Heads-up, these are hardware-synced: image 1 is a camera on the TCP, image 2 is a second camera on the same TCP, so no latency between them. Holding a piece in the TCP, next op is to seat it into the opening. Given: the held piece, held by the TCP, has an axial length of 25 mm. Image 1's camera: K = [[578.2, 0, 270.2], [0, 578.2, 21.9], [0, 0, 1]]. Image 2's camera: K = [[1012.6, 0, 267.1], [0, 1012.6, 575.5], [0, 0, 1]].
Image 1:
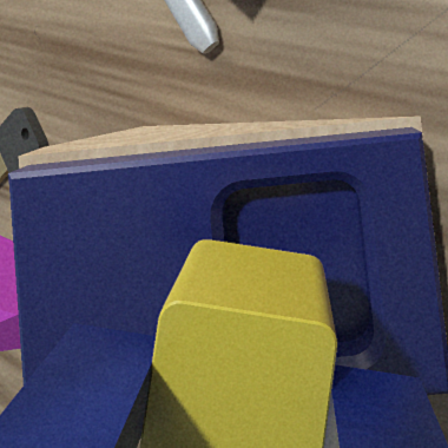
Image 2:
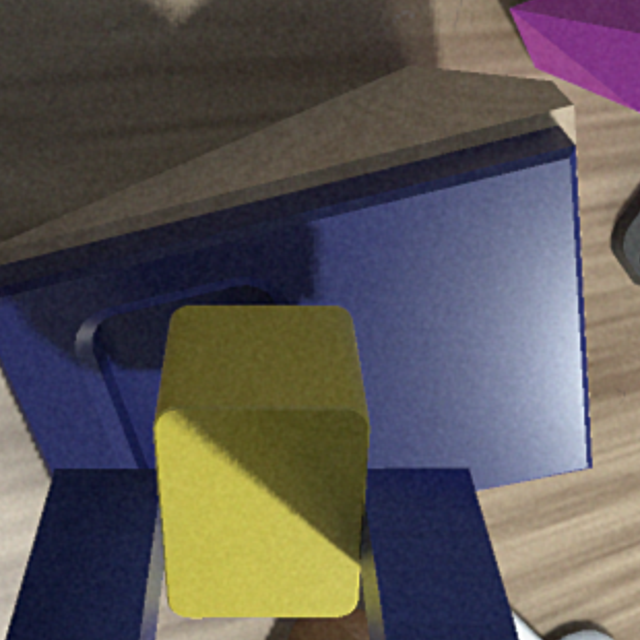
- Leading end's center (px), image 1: (247, 333)
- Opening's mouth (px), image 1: (297, 275)
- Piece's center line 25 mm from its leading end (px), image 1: (234, 428)
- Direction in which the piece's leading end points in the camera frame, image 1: [0.03, 0.06, 1.00]
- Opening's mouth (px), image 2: (207, 411)
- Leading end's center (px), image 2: (261, 408)
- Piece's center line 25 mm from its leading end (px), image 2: (262, 519)
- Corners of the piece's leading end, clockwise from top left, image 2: (168, 304), (354, 304), (343, 499), (180, 500)
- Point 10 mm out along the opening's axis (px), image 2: (204, 448)
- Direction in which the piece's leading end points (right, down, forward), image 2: [-0.01, -0.63, 0.78]
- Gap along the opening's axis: 11.2 mm
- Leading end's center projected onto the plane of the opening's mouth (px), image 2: (261, 368)
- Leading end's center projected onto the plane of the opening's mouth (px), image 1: (251, 305)
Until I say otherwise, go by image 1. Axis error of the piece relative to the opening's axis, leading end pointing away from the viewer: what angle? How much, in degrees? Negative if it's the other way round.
0.0
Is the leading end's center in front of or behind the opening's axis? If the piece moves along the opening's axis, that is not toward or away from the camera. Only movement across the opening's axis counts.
Behind
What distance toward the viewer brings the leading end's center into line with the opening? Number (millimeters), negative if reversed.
6.1
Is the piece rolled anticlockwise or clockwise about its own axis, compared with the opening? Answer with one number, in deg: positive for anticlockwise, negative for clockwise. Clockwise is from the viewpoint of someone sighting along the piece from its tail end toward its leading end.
-13.8
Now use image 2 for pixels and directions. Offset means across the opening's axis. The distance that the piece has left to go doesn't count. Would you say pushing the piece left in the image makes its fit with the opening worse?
No
